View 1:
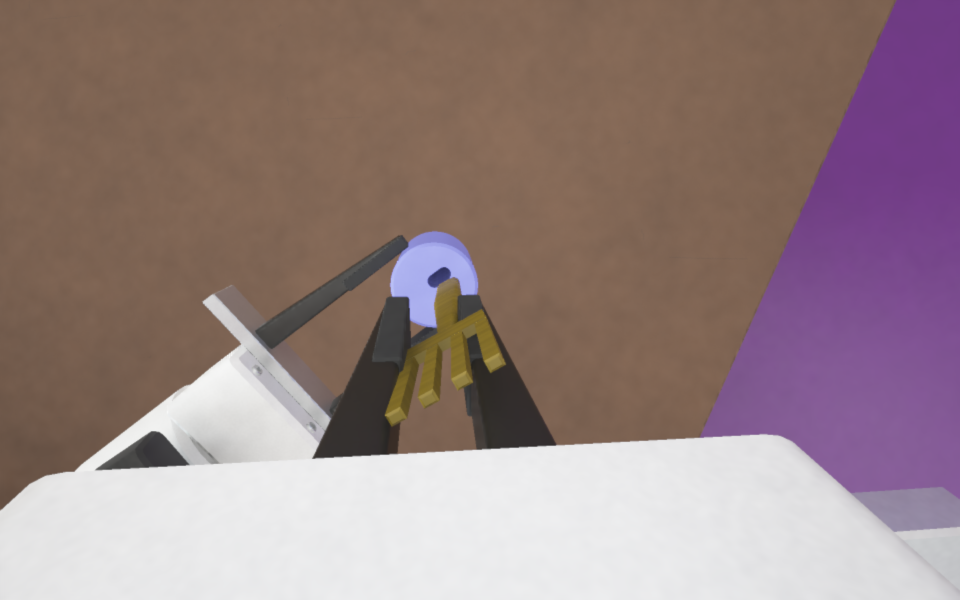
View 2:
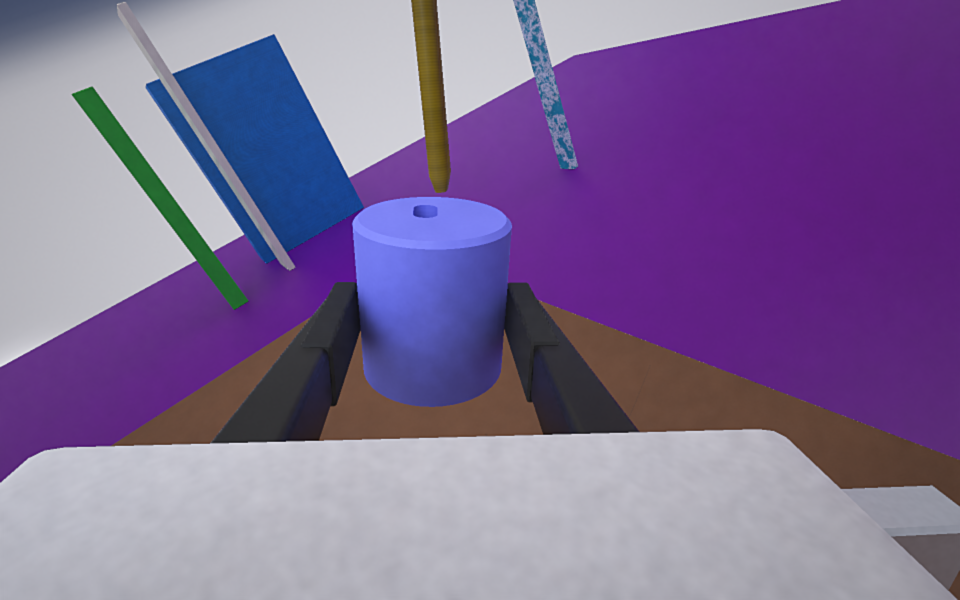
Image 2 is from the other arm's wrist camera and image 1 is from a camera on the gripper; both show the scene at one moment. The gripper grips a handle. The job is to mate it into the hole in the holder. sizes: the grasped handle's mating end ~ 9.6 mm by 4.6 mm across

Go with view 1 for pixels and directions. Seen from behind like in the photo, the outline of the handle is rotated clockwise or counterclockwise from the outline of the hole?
clockwise
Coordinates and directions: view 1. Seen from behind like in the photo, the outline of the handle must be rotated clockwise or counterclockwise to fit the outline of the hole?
counterclockwise
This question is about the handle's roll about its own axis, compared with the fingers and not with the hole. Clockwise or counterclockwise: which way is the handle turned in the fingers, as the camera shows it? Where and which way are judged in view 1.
counterclockwise
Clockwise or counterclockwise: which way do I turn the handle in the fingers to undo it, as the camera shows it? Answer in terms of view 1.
clockwise
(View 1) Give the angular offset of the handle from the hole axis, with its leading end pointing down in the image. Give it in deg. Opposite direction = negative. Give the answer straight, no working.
6
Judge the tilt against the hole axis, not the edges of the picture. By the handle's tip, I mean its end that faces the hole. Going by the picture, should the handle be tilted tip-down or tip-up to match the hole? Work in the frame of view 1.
tip-up
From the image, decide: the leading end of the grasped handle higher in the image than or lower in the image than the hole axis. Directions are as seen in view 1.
lower
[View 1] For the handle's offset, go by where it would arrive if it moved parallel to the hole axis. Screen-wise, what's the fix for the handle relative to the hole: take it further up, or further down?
Take it further up on the screen.
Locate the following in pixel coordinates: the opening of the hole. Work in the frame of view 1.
(439, 277)
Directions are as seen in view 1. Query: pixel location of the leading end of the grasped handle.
(448, 284)
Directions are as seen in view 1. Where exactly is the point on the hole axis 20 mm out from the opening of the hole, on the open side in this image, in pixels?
(439, 288)
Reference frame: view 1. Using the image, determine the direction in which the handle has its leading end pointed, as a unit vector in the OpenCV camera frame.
[-0.05, -0.14, 0.99]
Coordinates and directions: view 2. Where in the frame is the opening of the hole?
(425, 211)
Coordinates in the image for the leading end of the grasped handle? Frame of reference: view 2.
(441, 190)
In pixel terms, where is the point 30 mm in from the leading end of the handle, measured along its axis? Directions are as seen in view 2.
(428, 49)
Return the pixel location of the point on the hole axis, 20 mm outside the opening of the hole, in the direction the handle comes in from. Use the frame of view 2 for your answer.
(424, 122)
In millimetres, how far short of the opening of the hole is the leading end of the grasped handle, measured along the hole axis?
4.6 mm
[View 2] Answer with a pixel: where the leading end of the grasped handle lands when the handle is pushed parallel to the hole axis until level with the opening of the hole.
(441, 209)
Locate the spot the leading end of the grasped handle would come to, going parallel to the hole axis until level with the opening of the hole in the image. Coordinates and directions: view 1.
(448, 282)
